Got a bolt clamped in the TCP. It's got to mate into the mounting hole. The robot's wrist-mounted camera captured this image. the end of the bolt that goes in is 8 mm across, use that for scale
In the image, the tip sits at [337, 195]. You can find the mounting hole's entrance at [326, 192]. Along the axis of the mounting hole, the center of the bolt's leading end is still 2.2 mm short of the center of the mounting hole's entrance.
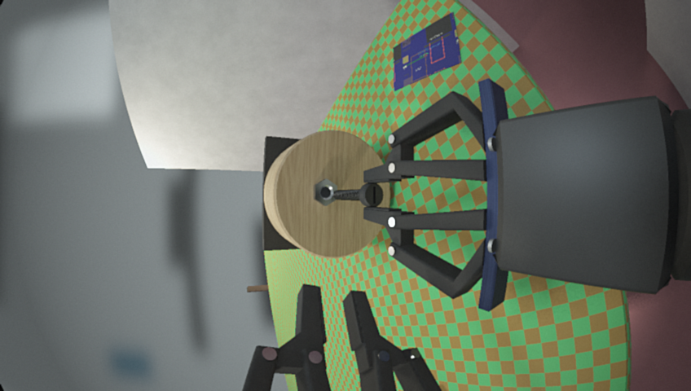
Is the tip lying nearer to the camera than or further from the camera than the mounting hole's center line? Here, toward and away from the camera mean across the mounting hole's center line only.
further
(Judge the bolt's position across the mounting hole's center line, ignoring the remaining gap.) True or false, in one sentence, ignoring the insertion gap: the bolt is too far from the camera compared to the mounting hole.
True, it is too far from the camera.
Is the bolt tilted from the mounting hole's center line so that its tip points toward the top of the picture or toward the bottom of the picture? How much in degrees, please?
0°
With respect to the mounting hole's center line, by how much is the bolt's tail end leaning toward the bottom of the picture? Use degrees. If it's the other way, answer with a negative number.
0
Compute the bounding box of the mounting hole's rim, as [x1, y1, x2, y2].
[321, 186, 331, 198]
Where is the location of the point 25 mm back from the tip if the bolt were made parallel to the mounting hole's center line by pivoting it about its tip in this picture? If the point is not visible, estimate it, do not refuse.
[352, 195]
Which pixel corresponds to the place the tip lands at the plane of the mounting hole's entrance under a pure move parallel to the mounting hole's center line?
[335, 195]
